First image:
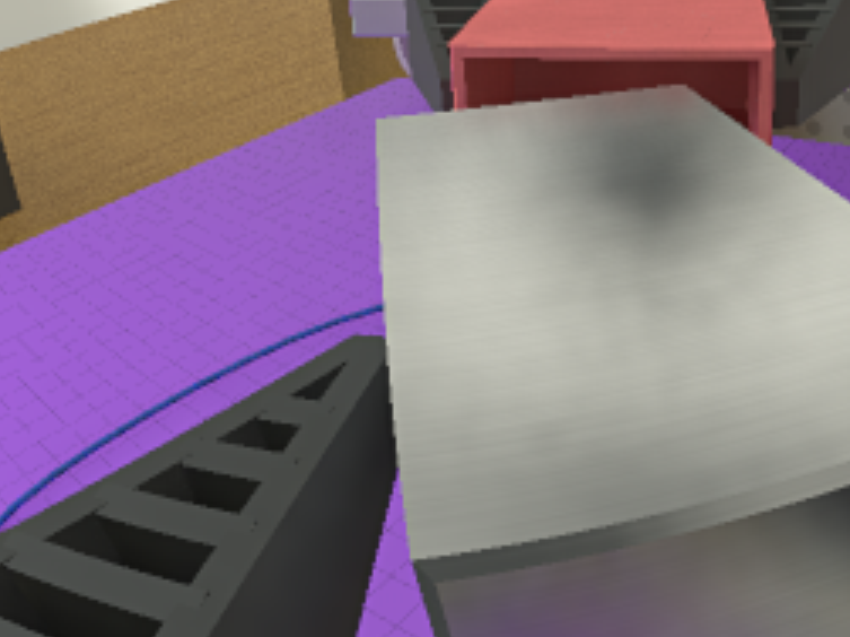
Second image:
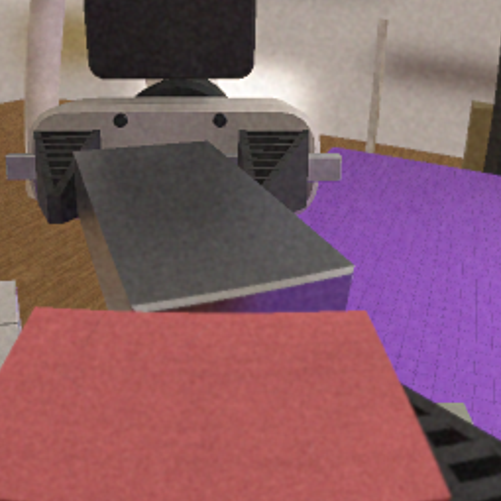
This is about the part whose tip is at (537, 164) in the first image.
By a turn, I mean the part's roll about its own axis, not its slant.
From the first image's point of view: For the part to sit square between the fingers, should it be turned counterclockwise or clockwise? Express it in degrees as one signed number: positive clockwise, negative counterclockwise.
2
